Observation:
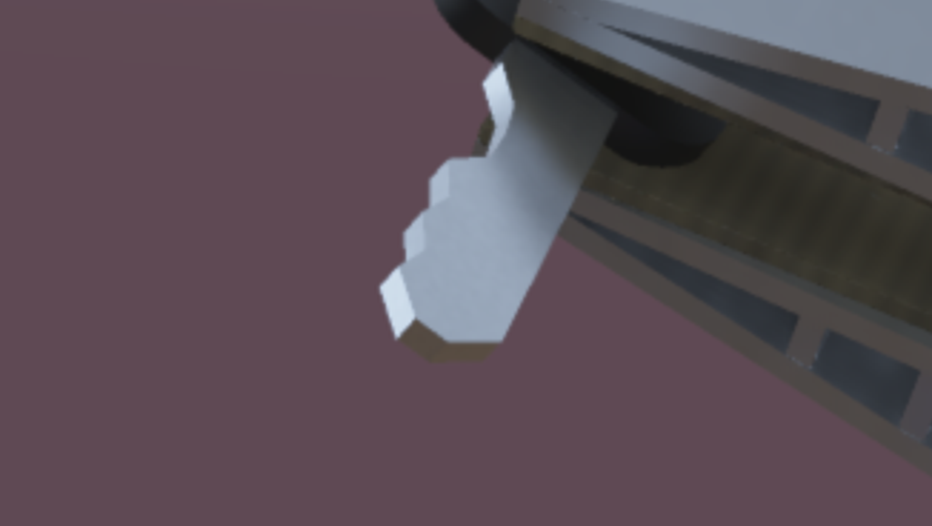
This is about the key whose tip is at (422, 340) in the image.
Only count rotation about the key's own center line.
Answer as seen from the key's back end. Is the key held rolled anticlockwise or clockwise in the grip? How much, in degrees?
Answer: Anticlockwise, 19 degrees
